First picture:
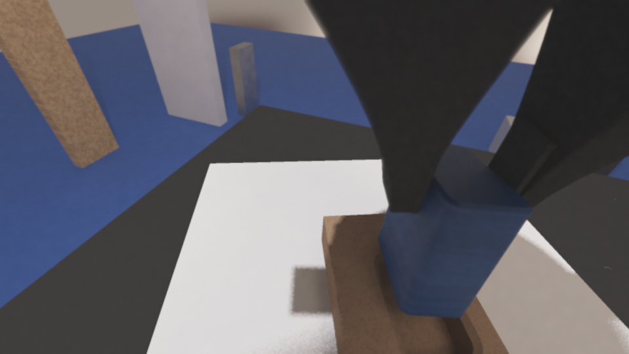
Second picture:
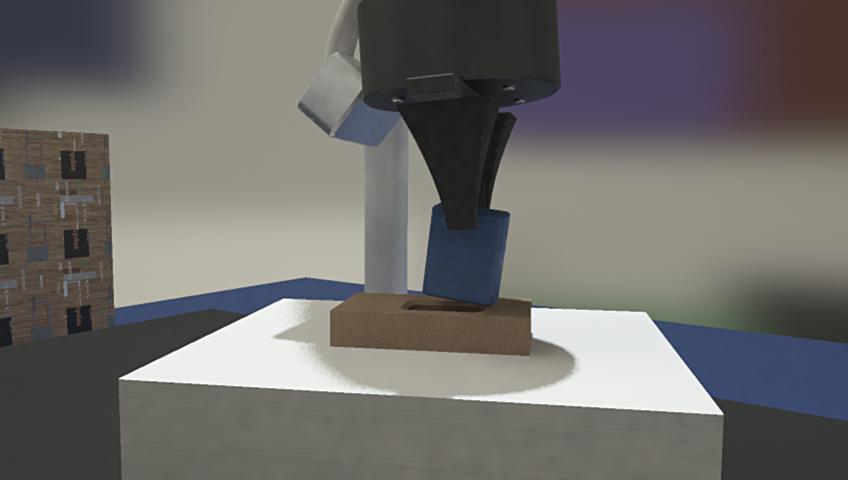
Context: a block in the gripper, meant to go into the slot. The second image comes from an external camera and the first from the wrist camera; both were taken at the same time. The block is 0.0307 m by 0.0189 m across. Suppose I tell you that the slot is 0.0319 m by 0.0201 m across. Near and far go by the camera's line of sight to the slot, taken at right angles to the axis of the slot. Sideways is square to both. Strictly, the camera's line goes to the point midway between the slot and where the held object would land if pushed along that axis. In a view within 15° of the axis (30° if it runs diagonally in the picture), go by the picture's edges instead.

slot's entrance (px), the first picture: (421, 298)
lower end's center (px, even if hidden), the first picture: (414, 271)
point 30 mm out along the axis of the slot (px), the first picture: (458, 237)
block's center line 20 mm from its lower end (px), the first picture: (436, 223)
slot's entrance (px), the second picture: (444, 305)
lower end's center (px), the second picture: (460, 295)
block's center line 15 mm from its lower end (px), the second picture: (465, 261)
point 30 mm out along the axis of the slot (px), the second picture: (445, 235)
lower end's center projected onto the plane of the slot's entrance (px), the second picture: (460, 306)
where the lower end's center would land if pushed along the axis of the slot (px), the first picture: (411, 279)
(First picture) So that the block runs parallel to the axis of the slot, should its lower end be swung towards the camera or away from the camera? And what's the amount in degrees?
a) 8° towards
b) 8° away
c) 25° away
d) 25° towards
b
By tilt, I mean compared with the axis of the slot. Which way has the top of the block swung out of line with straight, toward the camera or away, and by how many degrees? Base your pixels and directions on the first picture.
Away from the camera, 8°
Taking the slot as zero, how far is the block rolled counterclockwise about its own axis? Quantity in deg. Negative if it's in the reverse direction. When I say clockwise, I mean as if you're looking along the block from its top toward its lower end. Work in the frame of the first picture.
-6
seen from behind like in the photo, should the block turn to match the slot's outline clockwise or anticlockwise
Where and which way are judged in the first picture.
anticlockwise
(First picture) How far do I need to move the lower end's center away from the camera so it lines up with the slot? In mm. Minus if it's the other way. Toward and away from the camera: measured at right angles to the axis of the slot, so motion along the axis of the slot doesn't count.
-4.1
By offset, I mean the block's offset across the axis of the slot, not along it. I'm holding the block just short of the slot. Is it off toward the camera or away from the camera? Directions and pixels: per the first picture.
It's off away from the camera.
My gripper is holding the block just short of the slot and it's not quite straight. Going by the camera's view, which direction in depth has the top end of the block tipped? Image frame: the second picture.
Toward the camera
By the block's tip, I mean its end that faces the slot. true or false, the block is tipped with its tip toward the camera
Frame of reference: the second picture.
false
